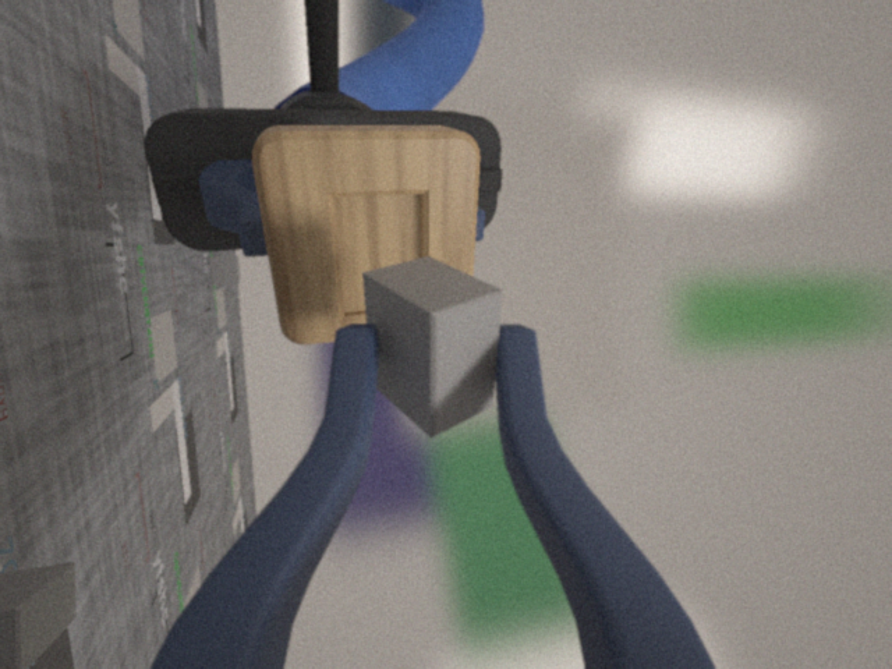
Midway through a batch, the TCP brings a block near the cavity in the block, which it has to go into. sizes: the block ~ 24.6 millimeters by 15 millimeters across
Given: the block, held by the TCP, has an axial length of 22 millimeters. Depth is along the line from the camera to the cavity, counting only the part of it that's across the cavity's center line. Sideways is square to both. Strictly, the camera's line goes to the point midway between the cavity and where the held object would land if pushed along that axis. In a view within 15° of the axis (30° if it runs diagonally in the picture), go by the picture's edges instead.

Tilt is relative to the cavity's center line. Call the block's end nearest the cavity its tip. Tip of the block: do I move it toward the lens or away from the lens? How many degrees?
Away from the lens, 9°

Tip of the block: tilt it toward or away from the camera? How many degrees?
Away, 9°

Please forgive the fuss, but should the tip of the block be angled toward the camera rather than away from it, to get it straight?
No

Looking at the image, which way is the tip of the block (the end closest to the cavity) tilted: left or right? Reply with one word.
left

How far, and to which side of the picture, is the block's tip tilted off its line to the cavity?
20° to the left

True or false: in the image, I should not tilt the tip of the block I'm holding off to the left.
True

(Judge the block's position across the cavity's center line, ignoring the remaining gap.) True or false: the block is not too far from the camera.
False

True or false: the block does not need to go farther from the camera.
True

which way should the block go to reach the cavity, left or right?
right
